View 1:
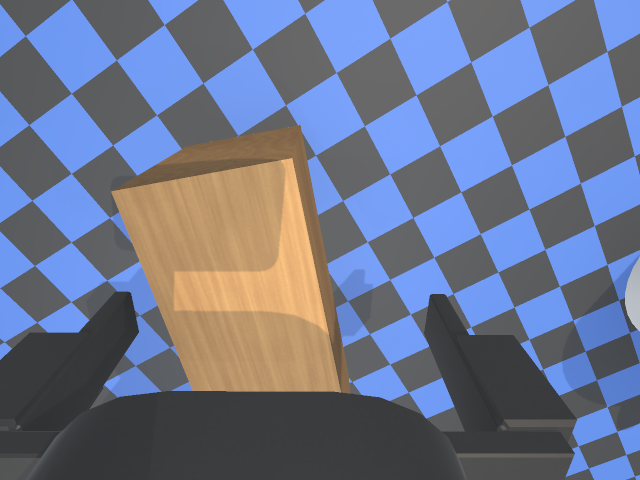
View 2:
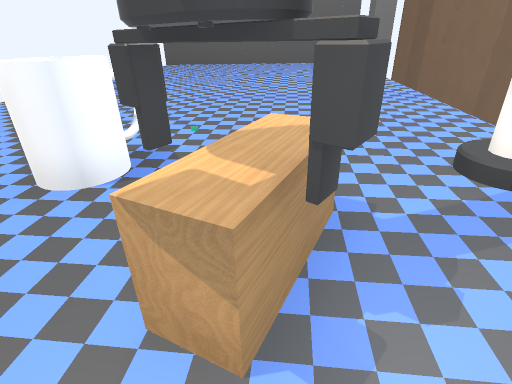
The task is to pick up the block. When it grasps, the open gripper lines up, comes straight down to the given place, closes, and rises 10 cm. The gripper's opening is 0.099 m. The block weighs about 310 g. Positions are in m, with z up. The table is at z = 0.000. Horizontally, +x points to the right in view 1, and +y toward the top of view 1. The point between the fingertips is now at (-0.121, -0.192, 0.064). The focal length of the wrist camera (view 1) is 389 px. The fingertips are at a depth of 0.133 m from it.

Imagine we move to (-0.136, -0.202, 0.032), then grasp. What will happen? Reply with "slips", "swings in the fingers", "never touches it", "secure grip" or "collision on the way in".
secure grip

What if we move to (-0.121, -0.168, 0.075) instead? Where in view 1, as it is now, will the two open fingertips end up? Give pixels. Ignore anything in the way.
(104, 260) and (444, 263)

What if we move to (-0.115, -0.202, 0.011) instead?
(199, 266) and (407, 268)

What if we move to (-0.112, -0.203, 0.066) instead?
(167, 340) and (450, 341)
